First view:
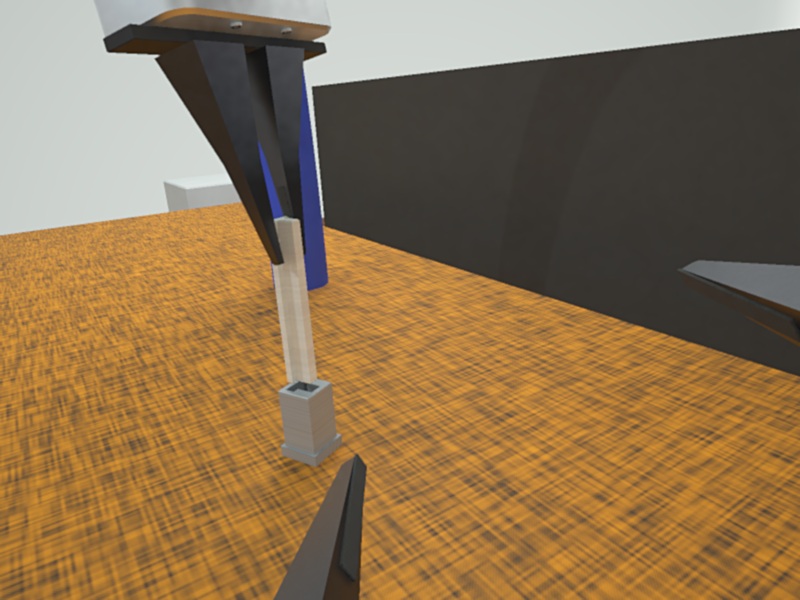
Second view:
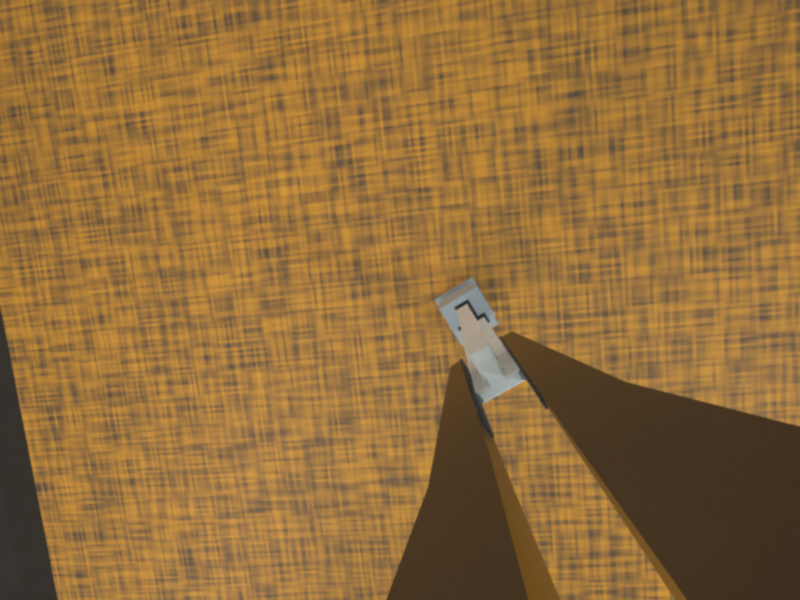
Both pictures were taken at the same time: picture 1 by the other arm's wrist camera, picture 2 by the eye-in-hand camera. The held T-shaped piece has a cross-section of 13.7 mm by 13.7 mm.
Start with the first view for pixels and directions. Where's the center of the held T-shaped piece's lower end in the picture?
(304, 380)

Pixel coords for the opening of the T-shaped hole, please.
(305, 386)

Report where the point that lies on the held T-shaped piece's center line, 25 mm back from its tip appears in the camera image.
(299, 340)

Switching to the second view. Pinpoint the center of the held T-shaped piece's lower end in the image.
(468, 318)

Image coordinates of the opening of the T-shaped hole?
(468, 316)

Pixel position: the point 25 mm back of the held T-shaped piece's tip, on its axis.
(472, 327)

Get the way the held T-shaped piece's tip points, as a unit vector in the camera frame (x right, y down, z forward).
[0.10, -0.11, 0.99]

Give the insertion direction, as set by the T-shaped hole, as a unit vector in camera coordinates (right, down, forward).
[0.10, -0.11, 0.99]

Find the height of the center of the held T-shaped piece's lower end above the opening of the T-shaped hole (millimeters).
3.4 mm

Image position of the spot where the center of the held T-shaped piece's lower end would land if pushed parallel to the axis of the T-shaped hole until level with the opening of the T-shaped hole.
(468, 317)

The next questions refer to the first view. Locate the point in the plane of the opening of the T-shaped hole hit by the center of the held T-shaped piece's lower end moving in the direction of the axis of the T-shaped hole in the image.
(305, 385)

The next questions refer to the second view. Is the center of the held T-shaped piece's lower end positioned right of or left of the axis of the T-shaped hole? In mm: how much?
left, 0.4 mm
